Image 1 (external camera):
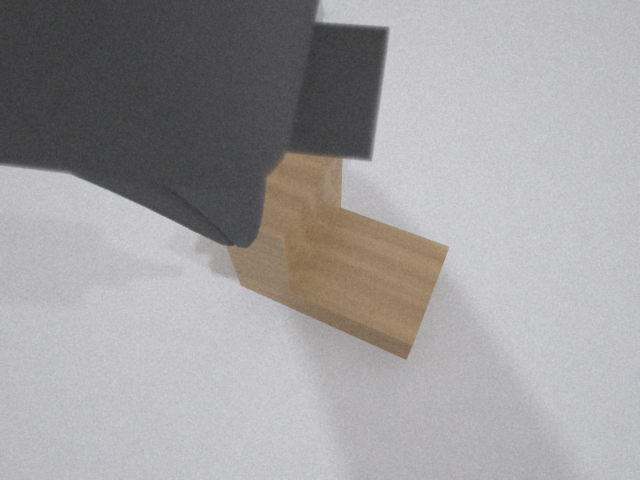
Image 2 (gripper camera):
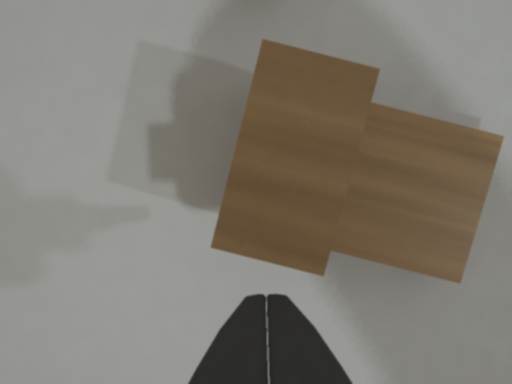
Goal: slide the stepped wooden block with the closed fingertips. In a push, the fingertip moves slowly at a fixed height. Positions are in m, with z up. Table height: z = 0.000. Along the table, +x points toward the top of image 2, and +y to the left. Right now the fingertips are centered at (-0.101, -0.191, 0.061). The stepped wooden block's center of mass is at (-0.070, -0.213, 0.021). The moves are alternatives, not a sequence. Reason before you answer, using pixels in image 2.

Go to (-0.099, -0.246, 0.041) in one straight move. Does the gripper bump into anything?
Path of the gripper's tip: (266, 301) to (453, 275)
Height above the table: 0.061 m to 0.041 m
Nothing is in the way.
Answer: No.

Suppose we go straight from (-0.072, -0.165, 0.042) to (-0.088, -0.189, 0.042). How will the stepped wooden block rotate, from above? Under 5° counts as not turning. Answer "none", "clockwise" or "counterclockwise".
Center of mass: (329, 171)
Path: (175, 182) to (258, 237)
Looking along the push, its line passes 0.028 m right of the center of mass.
Pushing on the right turns it counterclockwise.
Answer: counterclockwise
